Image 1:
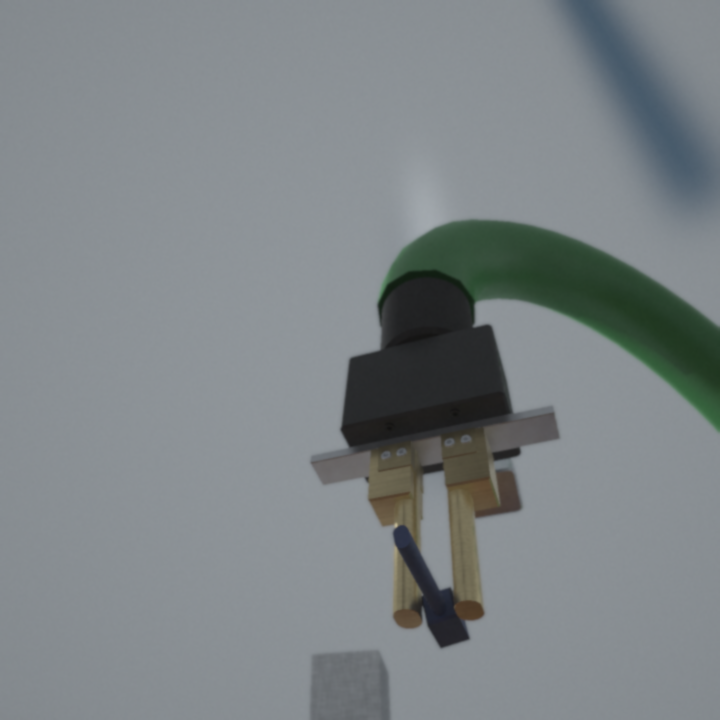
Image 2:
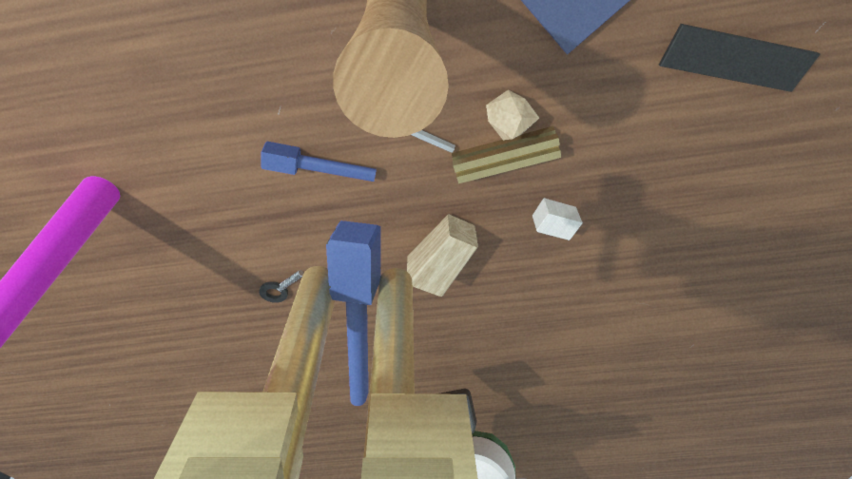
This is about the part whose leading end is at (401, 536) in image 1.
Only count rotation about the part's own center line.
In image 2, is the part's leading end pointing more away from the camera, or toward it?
away
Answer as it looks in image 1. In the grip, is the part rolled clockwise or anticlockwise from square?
anticlockwise
